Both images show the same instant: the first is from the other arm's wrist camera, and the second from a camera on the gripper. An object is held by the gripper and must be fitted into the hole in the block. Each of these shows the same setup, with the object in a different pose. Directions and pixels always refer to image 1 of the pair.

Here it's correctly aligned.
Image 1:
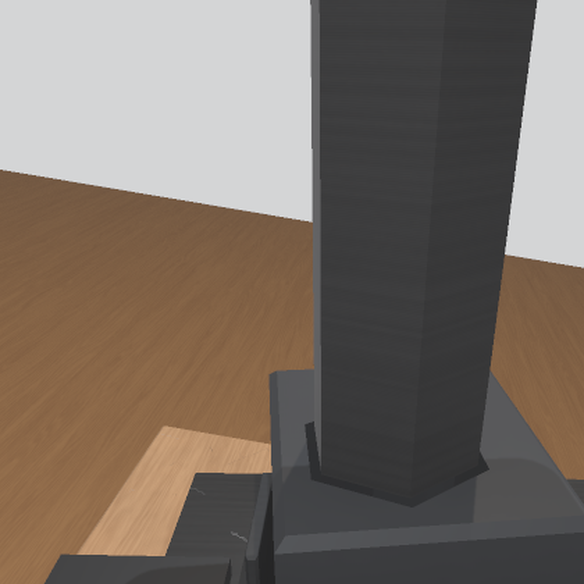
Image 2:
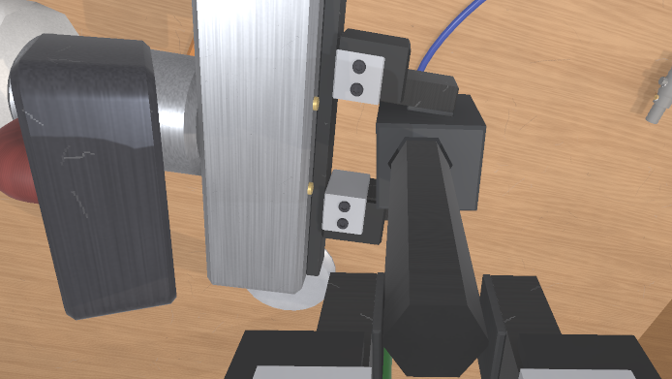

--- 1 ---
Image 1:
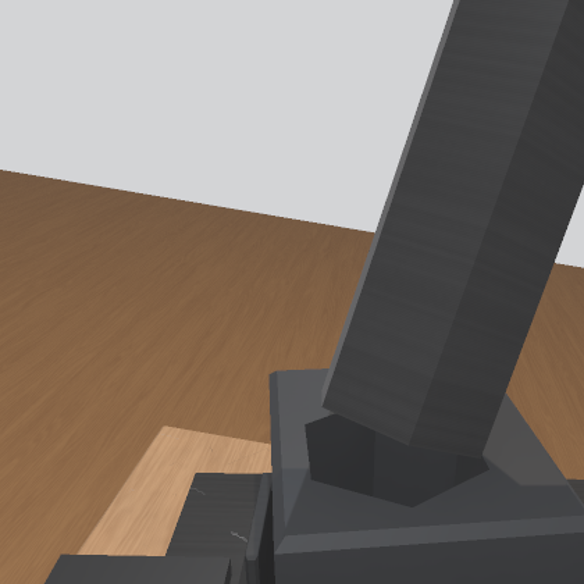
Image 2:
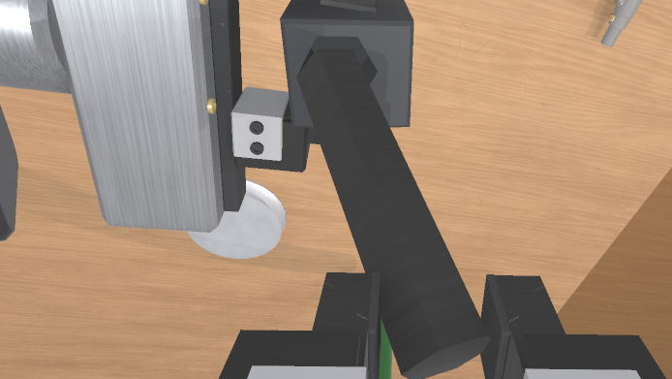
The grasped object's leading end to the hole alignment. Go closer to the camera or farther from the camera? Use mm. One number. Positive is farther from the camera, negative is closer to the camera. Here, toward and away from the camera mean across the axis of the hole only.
+2.1
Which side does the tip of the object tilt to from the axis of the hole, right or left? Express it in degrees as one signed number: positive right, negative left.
-16.1
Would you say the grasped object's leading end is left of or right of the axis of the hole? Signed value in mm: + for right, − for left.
+0.3
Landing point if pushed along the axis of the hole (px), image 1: x=394, y=455
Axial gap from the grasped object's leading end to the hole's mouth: 4.6 mm

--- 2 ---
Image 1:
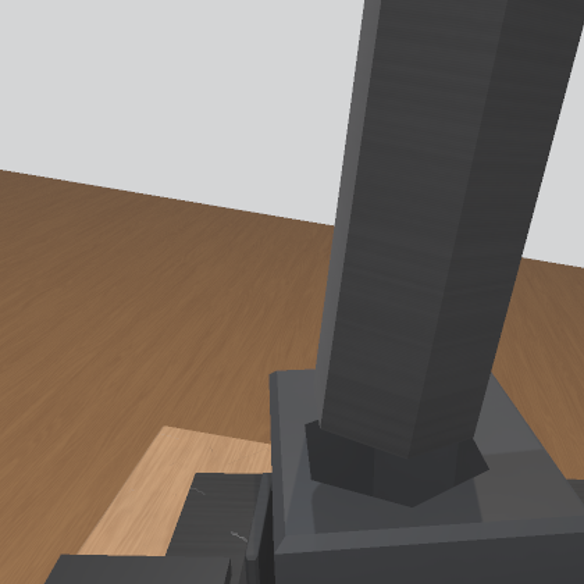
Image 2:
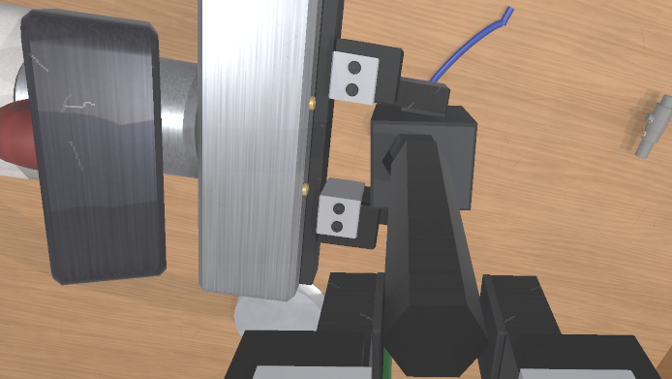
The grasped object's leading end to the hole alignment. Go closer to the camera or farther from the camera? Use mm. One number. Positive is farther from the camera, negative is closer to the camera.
-2.2
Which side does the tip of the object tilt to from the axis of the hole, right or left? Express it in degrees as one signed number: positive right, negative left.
-7.1
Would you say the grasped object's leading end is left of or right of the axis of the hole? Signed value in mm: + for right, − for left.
-0.5
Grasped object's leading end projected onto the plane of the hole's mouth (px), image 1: x=388, y=435
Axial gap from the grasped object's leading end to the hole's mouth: 3.8 mm

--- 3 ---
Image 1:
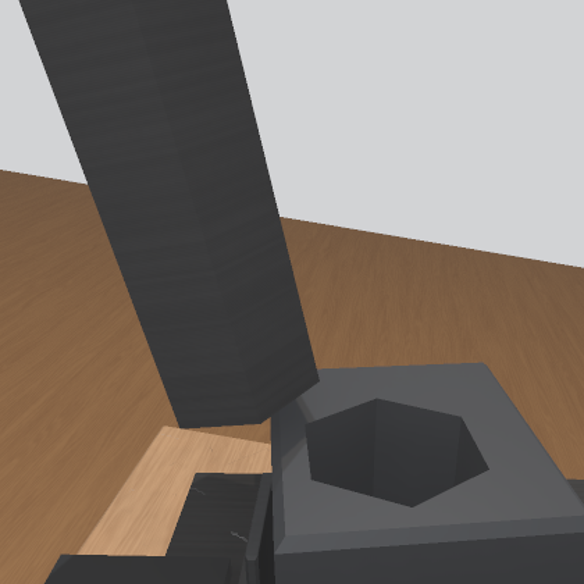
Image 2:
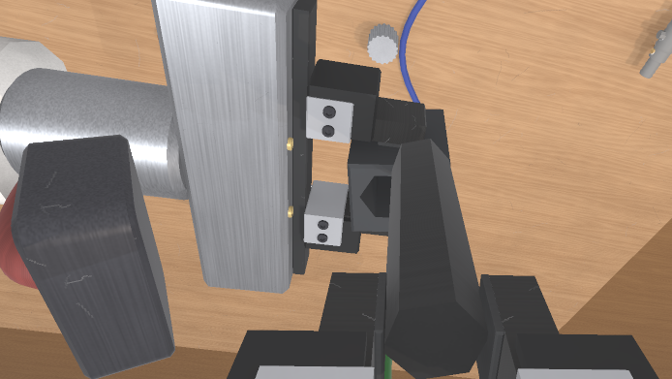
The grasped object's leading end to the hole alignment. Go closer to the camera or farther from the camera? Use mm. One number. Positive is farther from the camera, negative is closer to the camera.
-9.9
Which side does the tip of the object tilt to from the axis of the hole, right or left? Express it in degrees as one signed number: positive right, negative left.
+11.8
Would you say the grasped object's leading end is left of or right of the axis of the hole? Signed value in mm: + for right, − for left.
-19.0
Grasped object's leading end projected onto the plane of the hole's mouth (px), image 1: x=244, y=407
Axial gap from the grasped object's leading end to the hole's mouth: 3.1 mm

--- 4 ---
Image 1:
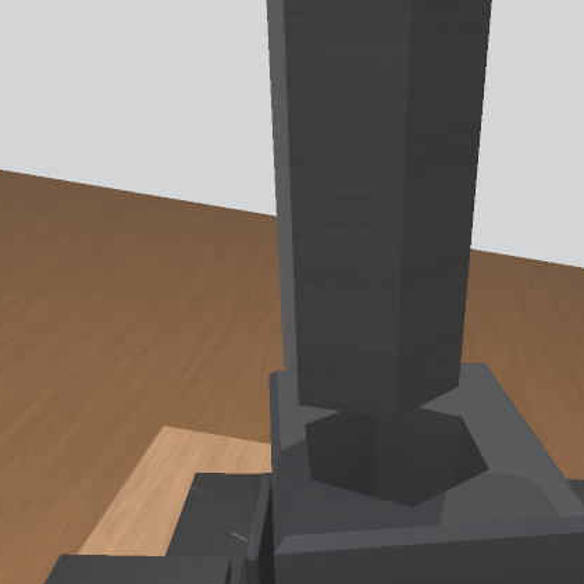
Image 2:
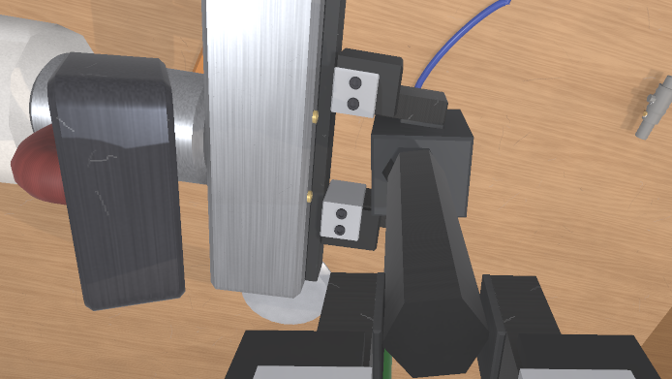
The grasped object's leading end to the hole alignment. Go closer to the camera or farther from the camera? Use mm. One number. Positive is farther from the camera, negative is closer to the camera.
-0.5
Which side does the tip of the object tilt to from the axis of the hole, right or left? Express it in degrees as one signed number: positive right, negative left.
+0.9
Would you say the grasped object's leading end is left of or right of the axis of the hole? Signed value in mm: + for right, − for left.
-3.3
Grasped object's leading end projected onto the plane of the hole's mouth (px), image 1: x=365, y=442
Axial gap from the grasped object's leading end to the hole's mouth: 9.4 mm

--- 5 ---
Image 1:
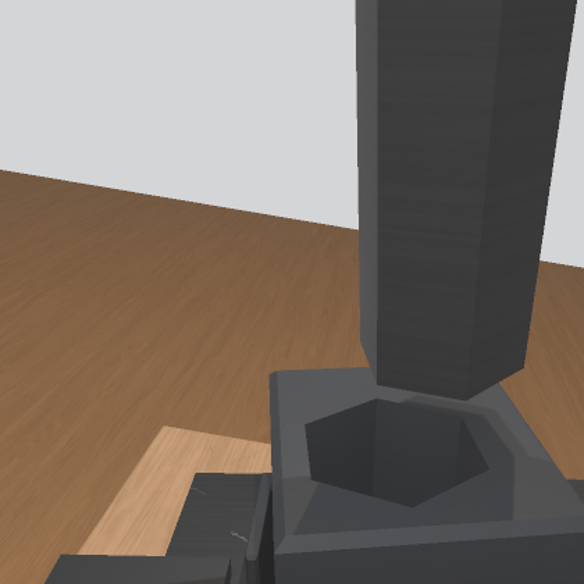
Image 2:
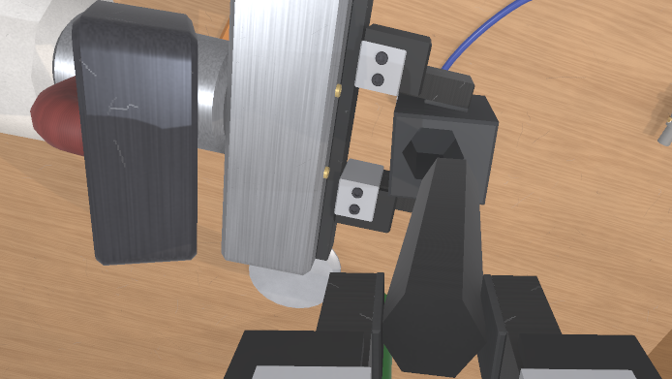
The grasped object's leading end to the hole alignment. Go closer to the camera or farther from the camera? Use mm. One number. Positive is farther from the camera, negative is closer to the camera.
-8.5
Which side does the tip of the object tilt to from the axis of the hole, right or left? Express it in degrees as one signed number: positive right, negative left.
+1.5
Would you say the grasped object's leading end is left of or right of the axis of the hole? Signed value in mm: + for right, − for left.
+5.0
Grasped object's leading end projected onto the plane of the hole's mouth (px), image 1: x=433, y=414
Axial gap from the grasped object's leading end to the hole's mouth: 8.9 mm
